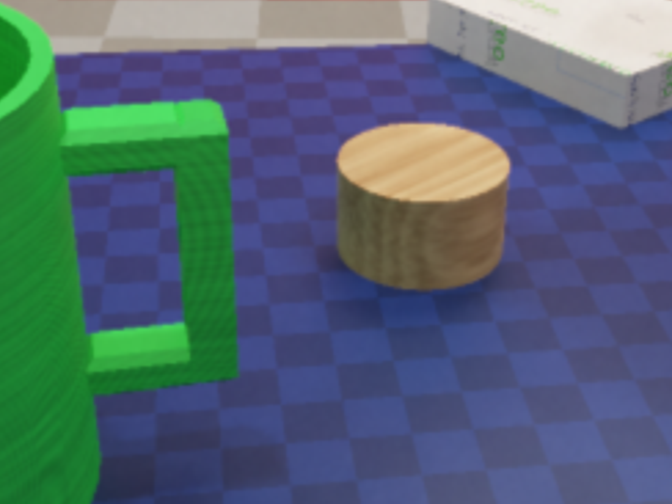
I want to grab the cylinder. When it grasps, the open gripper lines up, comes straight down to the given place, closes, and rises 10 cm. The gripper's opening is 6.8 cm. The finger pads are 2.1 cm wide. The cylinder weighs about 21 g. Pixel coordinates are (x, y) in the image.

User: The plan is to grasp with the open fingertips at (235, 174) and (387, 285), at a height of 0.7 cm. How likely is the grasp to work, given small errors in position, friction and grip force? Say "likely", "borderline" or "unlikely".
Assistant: unlikely
